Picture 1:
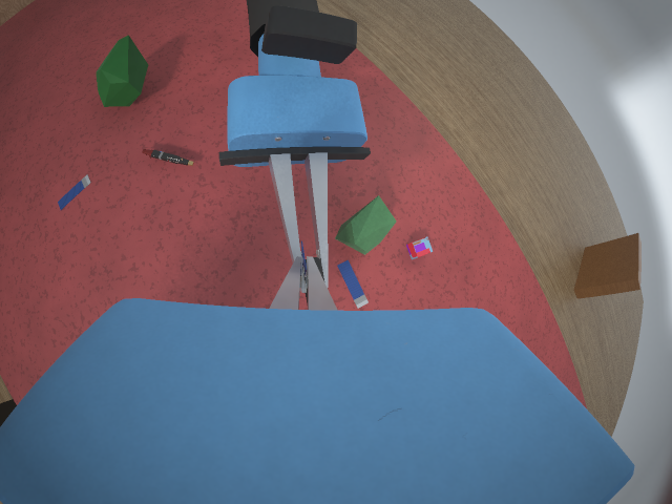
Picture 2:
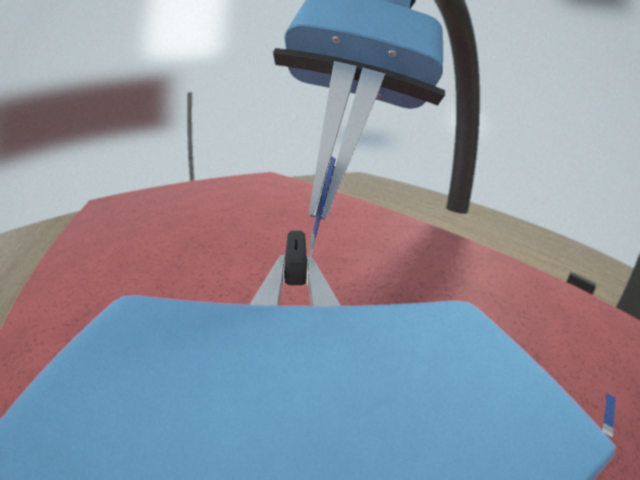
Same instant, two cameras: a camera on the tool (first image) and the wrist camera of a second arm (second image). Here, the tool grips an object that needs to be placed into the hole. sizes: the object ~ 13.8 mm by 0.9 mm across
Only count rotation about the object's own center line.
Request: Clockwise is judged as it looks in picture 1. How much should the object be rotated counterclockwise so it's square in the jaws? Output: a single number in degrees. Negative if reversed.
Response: -11

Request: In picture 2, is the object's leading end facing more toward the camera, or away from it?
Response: away
